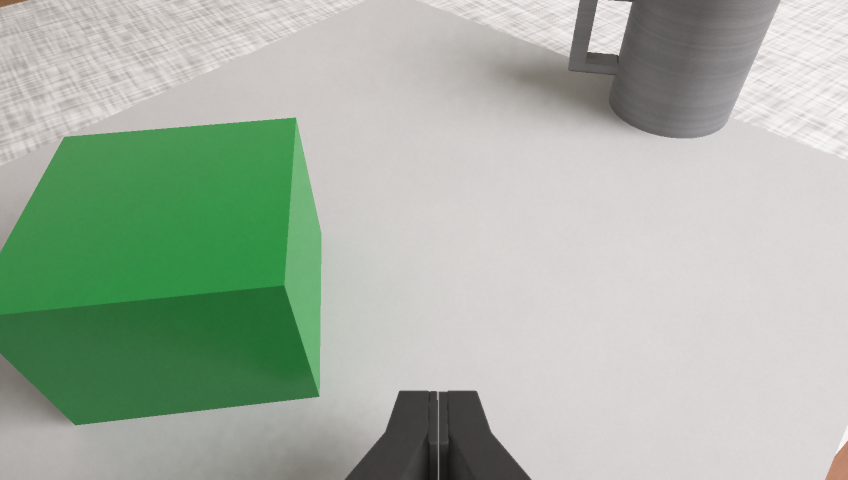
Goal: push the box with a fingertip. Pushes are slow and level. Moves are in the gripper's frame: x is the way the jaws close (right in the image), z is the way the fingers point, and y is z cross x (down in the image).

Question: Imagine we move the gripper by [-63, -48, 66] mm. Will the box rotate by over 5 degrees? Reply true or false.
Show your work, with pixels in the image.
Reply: The push goes from [438, 425] to [282, 232].
In the image, it goes mostly up.
The center of mass is at [190, 265].
The push's line passes right of the center of mass.
Pushing up, right of the center of mass, turns it counterclockwise.
Answer: true
